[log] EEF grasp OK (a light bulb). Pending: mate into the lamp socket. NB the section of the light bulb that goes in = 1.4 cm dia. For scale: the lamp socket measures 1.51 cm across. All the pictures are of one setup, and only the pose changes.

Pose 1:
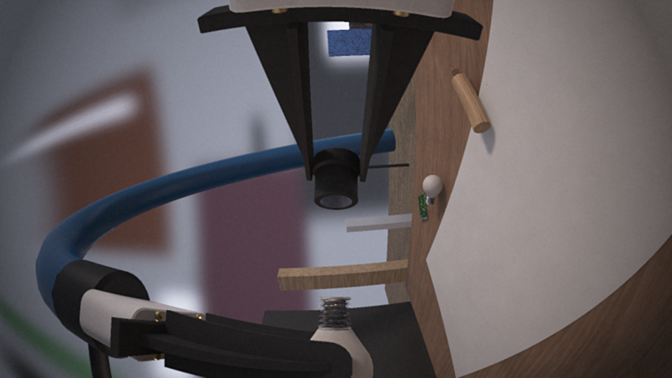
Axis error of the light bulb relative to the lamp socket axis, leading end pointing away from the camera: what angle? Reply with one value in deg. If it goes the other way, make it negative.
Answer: 0
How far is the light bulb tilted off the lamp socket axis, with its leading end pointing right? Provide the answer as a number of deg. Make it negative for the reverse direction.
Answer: 0
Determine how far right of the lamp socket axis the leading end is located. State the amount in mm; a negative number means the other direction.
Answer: 0.0
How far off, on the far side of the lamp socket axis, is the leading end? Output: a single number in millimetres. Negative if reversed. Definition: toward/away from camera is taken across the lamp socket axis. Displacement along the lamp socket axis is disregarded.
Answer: 0.0
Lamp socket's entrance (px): (336, 201)

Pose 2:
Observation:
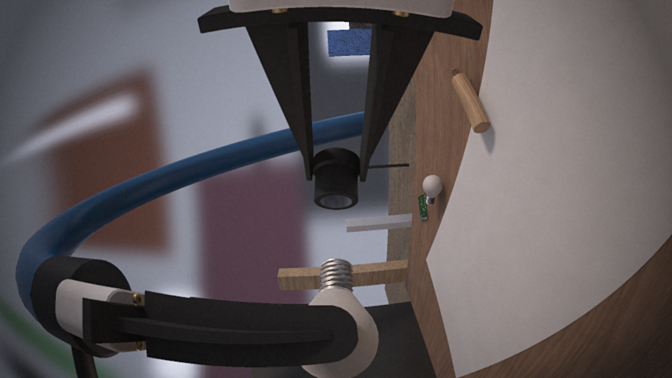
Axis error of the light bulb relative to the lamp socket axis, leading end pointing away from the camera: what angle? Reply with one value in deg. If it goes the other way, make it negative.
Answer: 21
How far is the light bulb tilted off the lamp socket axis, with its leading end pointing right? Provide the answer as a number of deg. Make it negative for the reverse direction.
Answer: 1
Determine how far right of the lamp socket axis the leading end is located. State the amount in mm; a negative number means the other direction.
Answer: 0.5
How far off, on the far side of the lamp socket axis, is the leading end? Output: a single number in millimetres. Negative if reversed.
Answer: -1.7
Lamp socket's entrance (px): (336, 201)

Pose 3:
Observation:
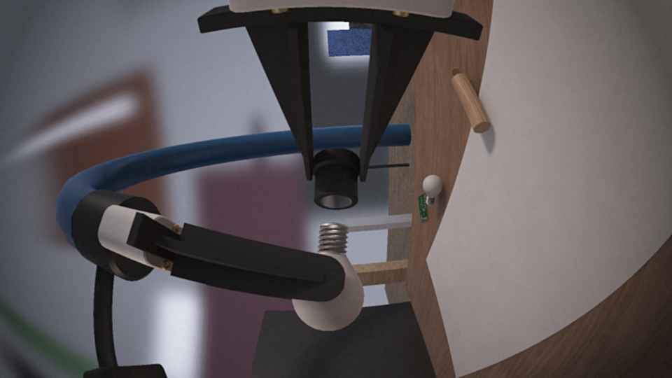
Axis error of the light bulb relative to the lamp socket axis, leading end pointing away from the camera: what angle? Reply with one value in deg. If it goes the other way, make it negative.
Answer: -6
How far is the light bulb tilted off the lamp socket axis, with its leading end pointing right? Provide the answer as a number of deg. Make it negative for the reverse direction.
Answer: 4
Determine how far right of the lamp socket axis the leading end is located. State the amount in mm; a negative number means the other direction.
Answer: -0.7
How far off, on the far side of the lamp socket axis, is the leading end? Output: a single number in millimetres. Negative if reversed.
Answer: 1.6
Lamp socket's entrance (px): (336, 201)

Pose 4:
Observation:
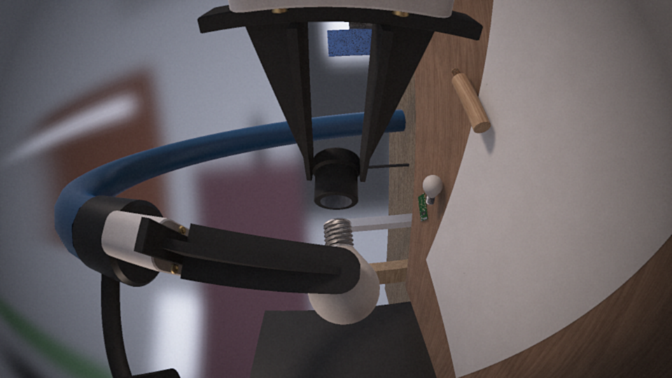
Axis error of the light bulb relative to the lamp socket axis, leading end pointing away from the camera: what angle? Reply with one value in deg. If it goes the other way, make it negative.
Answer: 5
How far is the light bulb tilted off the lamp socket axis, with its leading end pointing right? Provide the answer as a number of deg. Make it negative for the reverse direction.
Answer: -6
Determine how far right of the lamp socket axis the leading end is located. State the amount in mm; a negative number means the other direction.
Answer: 0.6
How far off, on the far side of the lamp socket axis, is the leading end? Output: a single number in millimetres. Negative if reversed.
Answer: 7.2
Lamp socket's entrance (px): (336, 201)

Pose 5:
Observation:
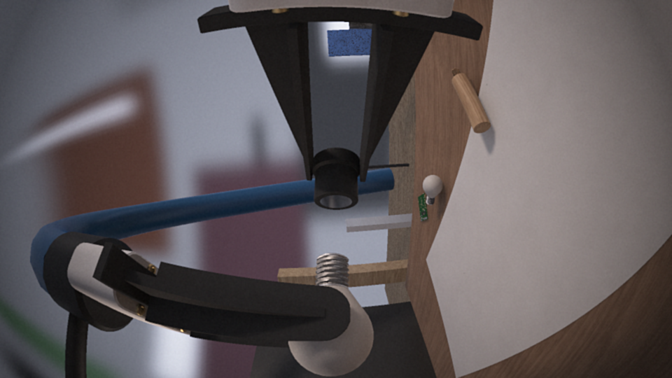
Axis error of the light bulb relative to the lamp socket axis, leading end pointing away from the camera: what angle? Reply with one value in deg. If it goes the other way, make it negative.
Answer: 13
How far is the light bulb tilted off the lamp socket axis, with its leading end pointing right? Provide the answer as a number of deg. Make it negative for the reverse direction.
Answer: 1
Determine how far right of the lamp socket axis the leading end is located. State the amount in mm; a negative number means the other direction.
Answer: -1.2
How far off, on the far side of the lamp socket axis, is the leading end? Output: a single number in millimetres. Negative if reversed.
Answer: -4.3
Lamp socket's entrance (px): (336, 201)
